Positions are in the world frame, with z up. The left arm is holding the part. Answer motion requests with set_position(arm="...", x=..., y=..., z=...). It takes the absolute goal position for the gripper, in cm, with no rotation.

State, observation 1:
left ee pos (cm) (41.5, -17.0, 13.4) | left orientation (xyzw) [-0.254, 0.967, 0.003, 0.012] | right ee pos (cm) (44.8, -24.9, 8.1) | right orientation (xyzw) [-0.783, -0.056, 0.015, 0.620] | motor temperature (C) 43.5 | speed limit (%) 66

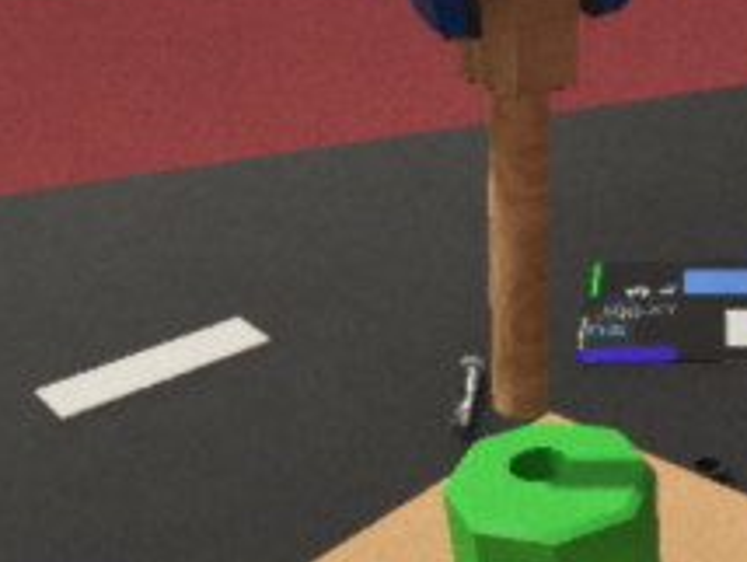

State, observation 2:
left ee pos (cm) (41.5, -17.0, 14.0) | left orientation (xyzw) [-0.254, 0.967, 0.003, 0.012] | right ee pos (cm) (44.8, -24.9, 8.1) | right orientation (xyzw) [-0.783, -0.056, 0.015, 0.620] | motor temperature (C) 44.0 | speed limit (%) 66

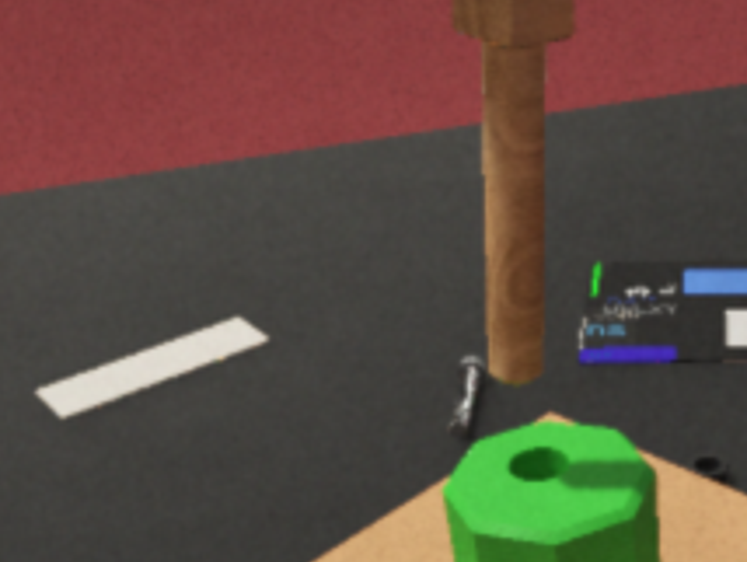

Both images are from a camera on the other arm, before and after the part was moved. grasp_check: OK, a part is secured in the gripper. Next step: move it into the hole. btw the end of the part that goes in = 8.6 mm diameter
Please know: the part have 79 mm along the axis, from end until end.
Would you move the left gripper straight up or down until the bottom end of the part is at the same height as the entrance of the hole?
set_position(arm="left", x=41.5, y=-17.0, z=12.2)
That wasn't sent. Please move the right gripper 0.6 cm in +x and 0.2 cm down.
set_position(arm="right", x=45.4, y=-24.9, z=7.9)
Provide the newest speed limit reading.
66%
